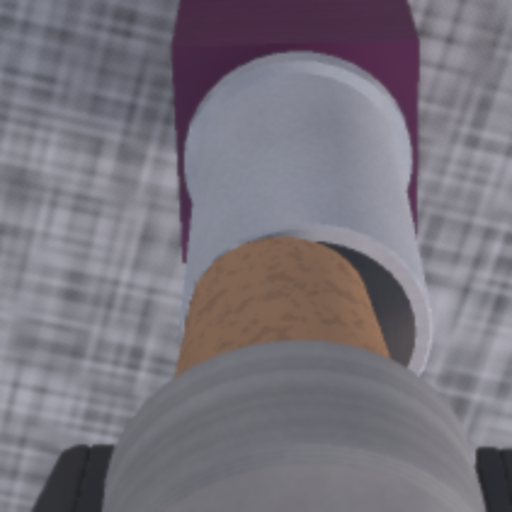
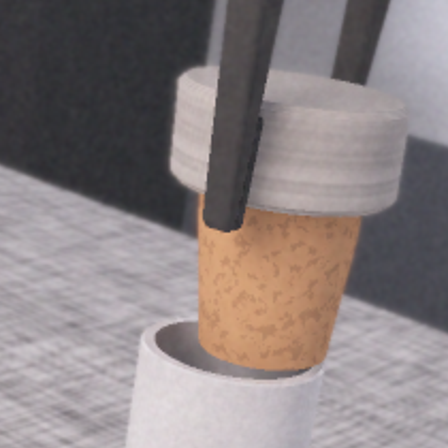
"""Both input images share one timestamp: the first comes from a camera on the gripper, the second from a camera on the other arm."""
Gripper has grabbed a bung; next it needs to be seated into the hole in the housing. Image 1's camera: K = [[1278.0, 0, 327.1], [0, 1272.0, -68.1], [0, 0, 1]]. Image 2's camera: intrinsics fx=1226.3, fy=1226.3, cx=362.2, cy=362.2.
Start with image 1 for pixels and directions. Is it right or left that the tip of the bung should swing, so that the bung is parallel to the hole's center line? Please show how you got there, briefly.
Tip at (279, 313)
30 mm back along its center line: (292, 507)
If it were straight, that would be at (281, 499)
The difference has a component of 10.1 px right
At about 10.46 px/mm, that's 10.1 / 10.46 = 1.0 mm
Its rear end leans asin(1.0 / 30) = 2° that way, so its tip points left
Final answer: right
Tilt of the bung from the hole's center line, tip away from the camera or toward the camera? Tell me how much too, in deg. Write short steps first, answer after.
If it were straight, the bung would be seen about 35° from end-on
It's seen about 37° from end-on
Its rear end leans 37 - 35 = 2° away from the camera, so its tip points toward the camera
Final answer: 2 degrees toward
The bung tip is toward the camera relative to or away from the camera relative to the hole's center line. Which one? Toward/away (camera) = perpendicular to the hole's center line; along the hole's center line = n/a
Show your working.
Image 1: tip at (279, 313), hole at (306, 336)
Image 2: tip at (263, 345), hole at (234, 348)
Let g be the gap along the axis, d the offset away from image 1's camera, and s the offset to the right in image 1
s ≈ -3.2 mm
In image 1 it looks -2.7 mm out along the axis: 0.58 g + 0.81 d + 0.01 s = -2.7
In image 2 it looks 1.2 mm out along the axis: 0.94 g + 0.11 d - 0.32 s = 1.2
Solving: g = 0.6 mm, d = -3.7 mm
Final answer: toward
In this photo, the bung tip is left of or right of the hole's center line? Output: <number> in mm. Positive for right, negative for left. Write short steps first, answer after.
Tip at (279, 313), hole at (306, 336)
Gap along the axis ≈ 0.7 mm
Pushed straight in, it lands at (279, 310)
Its miss has a component of 26.5 px left
Scale that way ≈ 8.42 px/mm
Offset = 26.5 / 8.42 = 3.1 mm
Final answer: -3.1
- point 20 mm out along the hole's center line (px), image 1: (312, 452)
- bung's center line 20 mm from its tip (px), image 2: (278, 229)
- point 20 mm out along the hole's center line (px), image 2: (254, 231)
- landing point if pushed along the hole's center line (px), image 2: (262, 349)
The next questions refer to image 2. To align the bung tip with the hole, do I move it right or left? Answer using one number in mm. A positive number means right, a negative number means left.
-4.6
